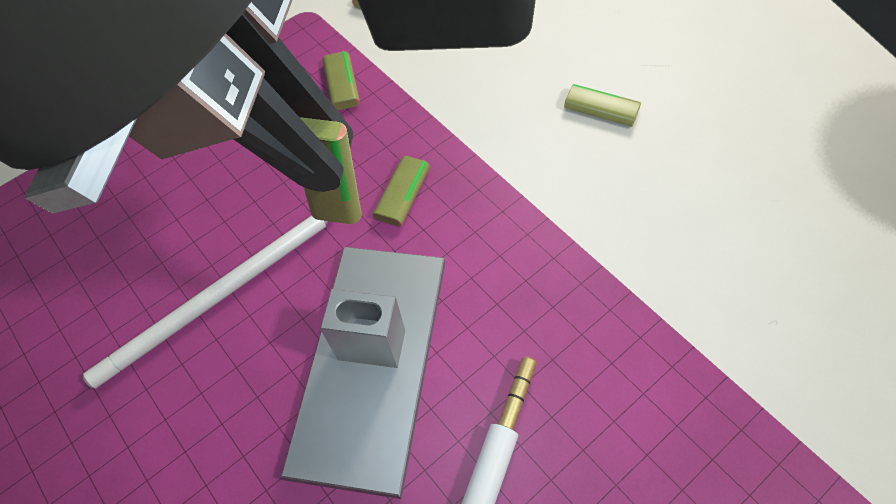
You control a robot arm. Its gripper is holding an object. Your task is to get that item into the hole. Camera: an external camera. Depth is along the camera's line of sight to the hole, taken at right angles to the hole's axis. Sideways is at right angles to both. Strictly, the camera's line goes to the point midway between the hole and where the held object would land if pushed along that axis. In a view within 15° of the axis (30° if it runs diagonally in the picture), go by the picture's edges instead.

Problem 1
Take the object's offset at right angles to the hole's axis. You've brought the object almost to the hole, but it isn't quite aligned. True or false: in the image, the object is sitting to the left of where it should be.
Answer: False

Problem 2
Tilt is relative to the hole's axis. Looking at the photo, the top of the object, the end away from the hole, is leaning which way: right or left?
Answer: right

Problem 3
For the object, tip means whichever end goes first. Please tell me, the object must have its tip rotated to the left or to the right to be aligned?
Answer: To the right.

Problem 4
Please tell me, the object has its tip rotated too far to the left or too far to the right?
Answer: Too far to the left.
